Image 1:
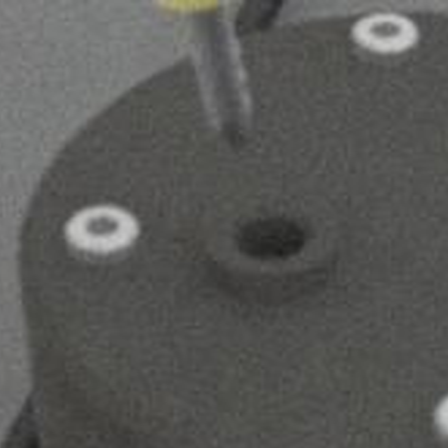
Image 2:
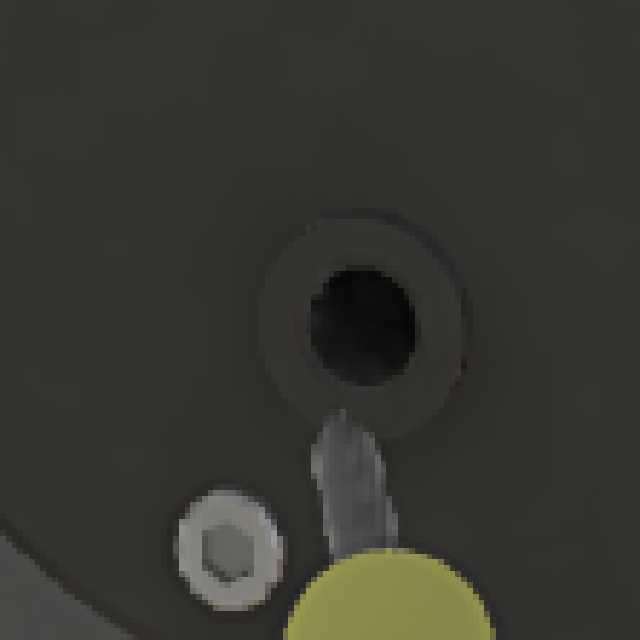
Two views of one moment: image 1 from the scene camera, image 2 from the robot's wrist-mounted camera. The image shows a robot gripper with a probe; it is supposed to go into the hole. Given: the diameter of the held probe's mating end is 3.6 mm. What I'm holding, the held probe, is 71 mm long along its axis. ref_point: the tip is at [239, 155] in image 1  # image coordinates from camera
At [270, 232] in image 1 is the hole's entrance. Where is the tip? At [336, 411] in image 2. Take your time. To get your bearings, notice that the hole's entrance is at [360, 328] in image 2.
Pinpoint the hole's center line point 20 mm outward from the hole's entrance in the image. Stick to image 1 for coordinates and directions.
[264, 32]
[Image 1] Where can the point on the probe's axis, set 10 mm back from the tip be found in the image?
[222, 80]
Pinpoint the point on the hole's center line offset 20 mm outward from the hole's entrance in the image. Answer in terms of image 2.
[299, 405]
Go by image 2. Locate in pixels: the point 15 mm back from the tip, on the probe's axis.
[366, 549]
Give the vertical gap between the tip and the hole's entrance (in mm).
8.7 mm
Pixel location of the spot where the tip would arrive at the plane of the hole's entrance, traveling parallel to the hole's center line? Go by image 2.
[361, 377]
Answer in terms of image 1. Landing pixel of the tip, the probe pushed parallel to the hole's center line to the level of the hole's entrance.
[242, 239]
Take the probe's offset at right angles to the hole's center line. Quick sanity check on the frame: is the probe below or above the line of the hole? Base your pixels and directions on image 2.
Below
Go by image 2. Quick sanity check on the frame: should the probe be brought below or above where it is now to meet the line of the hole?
Above
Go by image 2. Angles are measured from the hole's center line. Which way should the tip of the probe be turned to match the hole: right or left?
Right
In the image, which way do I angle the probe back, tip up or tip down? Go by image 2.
Tip down
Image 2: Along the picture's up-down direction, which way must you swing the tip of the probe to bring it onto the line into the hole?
Downward
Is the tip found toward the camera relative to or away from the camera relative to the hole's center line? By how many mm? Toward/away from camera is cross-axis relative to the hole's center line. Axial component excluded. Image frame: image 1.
toward, 0.9 mm
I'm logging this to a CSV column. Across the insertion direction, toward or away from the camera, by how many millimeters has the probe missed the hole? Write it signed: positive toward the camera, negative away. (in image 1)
0.9
